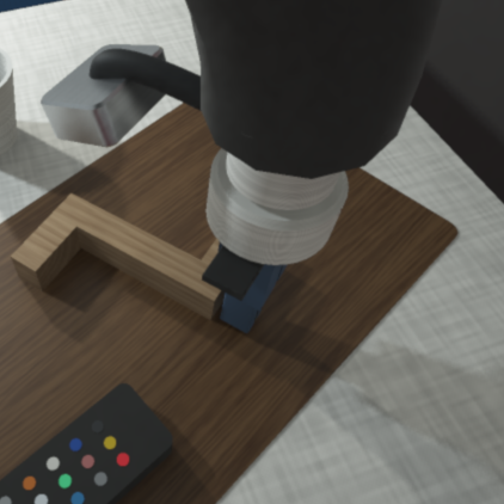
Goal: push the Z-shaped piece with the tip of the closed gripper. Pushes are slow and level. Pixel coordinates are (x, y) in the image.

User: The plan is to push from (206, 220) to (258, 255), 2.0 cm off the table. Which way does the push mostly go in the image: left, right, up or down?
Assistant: right

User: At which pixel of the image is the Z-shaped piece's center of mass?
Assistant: (137, 253)

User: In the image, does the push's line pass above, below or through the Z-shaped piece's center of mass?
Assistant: Above it

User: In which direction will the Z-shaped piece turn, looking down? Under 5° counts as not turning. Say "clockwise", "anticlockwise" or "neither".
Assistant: clockwise
